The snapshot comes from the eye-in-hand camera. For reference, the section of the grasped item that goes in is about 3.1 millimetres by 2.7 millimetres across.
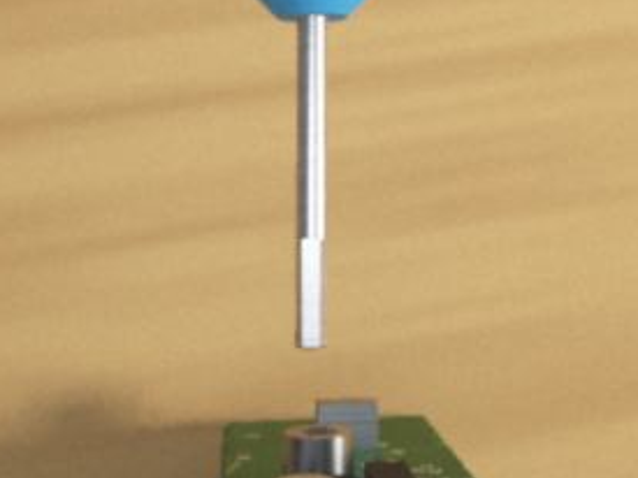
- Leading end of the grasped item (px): (311, 347)
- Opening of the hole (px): (318, 431)
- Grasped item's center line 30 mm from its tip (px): (312, 36)
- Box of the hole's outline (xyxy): [299, 427, 338, 435]
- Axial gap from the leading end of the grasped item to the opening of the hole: 7.8 mm
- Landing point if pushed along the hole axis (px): (310, 436)
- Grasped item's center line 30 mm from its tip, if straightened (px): (314, 34)
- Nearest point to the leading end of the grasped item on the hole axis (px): (319, 344)
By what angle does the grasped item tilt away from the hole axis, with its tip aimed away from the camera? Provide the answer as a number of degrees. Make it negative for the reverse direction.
-3
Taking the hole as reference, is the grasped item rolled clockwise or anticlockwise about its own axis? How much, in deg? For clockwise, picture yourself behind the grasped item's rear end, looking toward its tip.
Unclear from this view: probably between 35° clockwise and 1° clockwise. A closer look or another angle would help.
